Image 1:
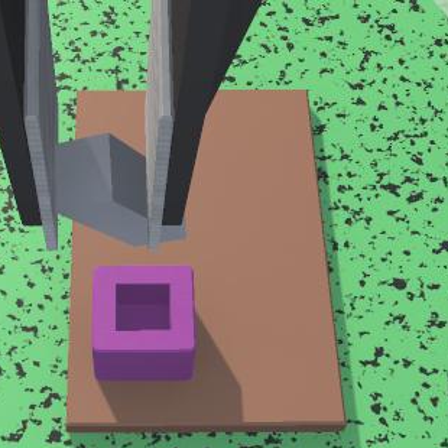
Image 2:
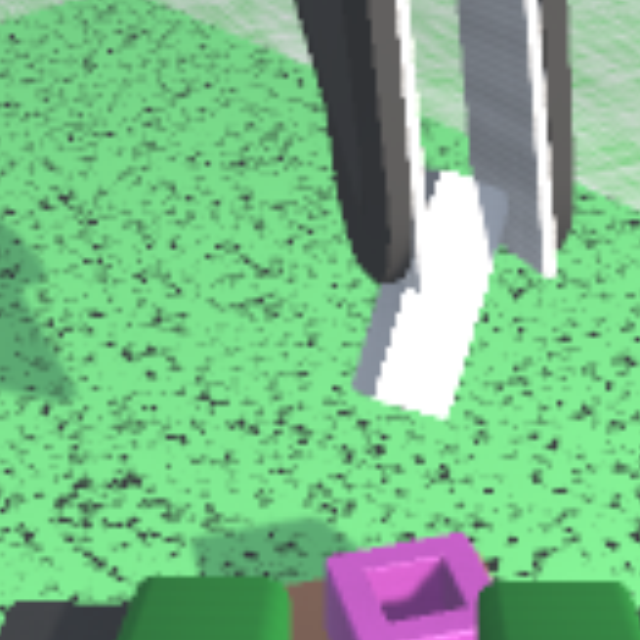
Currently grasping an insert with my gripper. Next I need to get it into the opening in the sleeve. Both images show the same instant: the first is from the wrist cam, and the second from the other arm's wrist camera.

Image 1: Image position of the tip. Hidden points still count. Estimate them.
[158, 214]
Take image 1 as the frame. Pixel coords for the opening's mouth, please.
[143, 306]
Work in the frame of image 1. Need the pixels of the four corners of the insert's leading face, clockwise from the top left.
[131, 191], [183, 181], [186, 238], [134, 246]
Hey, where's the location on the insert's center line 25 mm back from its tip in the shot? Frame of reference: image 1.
[88, 176]
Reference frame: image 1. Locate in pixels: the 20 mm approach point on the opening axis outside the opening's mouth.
[143, 244]
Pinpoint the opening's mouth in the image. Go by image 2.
[416, 588]
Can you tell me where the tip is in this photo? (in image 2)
[397, 403]
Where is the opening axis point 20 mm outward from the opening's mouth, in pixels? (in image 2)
[417, 461]
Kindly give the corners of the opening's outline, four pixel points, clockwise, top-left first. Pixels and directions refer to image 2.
[365, 570], [442, 556], [467, 606], [388, 621]
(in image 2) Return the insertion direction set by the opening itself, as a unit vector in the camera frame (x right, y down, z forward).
[0.01, 0.85, 0.53]
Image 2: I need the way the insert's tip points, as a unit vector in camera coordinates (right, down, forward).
[-0.28, 0.96, 0.02]
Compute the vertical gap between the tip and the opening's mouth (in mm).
28.6 mm
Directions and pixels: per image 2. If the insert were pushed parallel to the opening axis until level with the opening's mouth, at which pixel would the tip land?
[397, 589]
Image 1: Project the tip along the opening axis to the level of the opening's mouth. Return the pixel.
[155, 308]
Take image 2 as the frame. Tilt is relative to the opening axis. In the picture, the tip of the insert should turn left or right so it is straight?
right
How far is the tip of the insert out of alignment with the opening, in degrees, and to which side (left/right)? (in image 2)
16 degrees, left
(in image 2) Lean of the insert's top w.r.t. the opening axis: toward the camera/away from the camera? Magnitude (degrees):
away, 31 degrees
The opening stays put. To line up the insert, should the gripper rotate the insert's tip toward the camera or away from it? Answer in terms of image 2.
Rotate the tip 31° away from the camera.
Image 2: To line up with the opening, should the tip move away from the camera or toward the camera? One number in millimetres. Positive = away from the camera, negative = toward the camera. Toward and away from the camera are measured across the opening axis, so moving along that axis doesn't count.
0.2
